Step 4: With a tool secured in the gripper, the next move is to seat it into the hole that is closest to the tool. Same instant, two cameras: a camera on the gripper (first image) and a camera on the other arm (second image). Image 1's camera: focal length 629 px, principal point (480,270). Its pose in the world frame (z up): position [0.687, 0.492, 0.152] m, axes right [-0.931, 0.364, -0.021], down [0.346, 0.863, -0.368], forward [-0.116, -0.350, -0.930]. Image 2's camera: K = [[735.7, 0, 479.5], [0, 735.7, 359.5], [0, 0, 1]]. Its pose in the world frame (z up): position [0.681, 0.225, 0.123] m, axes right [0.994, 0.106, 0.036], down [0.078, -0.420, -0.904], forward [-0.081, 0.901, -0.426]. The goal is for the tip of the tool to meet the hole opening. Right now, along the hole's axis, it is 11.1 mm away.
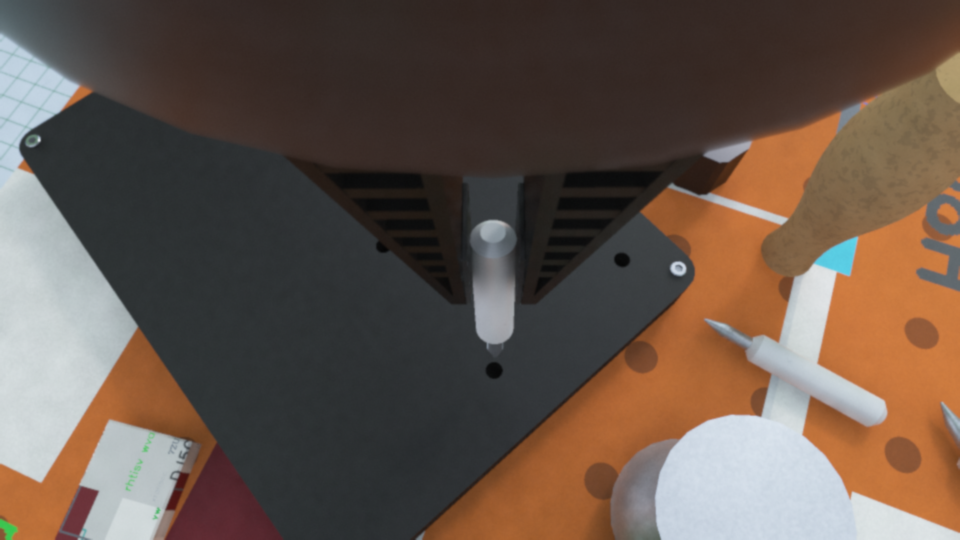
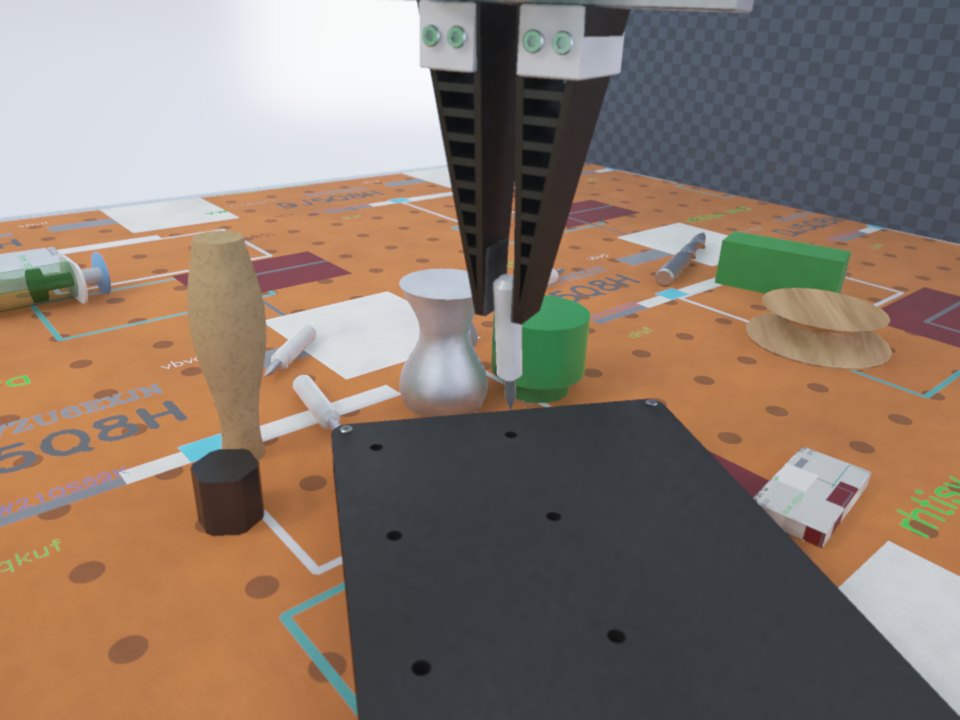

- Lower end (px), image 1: (495,356)
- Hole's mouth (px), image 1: (494,370)
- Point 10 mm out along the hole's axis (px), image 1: (494,361)
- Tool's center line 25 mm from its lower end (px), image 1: (494,308)
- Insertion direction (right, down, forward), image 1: [0.02, 0.37, 0.93]
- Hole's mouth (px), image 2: (511,434)
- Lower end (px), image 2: (510,409)
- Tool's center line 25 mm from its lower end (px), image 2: (509,352)
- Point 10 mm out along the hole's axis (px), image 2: (512,411)
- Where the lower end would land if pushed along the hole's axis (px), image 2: (509,435)
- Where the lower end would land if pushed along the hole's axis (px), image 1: (495,366)

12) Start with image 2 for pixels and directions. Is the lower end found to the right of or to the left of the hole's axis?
Left

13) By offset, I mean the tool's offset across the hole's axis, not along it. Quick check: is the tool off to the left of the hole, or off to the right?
It's off to the left.

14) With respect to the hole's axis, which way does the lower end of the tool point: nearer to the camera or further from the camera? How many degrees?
Further, 10°

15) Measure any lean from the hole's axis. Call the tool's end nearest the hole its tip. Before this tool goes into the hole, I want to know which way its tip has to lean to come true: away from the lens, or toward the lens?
Toward the lens

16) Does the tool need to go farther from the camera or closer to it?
Farther from the camera, by 0.8 mm.

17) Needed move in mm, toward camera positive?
-0.8 mm

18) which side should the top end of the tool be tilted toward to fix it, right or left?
right

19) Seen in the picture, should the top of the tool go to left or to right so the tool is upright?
right
